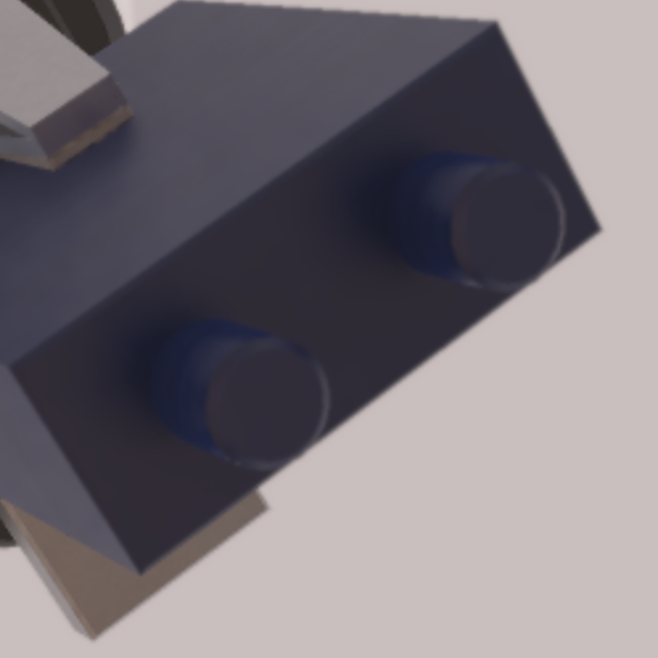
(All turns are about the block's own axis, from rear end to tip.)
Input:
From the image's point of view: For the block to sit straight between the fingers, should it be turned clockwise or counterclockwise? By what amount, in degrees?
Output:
0°
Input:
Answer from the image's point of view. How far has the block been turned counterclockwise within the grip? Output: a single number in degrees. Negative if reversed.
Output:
0
